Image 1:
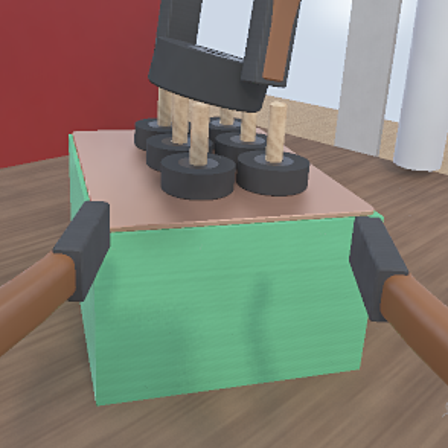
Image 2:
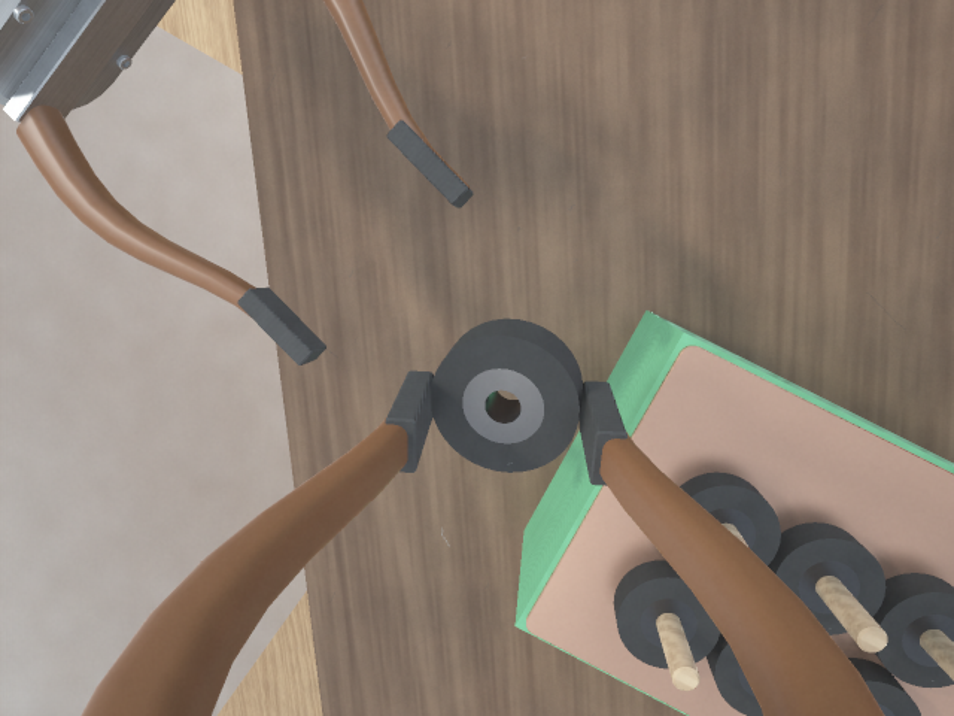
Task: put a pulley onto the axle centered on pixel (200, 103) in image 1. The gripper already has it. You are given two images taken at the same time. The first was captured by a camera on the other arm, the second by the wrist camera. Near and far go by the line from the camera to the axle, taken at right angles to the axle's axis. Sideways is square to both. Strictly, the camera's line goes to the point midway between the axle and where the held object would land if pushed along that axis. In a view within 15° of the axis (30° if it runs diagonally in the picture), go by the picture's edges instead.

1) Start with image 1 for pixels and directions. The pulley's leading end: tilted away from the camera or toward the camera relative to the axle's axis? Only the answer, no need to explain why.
toward
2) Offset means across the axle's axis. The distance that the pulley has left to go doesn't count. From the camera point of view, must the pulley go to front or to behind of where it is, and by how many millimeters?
To behind, 100.1 mm
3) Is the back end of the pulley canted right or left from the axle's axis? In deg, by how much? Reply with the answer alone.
right, 13°
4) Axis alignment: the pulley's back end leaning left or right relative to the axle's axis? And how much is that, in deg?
right, 13°
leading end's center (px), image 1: (204, 95)
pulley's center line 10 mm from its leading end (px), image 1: (212, 65)
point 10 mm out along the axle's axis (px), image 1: (201, 83)
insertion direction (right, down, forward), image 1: [-0.04, 0.94, 0.34]
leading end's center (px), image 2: (512, 384)
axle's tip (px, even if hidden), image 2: (753, 580)
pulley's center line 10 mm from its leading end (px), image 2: (505, 400)
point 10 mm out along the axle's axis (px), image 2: (764, 598)
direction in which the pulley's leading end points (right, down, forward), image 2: [0.22, -0.37, 0.90]
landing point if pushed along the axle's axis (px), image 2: (516, 368)
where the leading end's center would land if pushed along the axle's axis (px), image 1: (200, 163)
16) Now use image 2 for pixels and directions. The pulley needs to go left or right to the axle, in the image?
Right
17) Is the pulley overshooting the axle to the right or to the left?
left
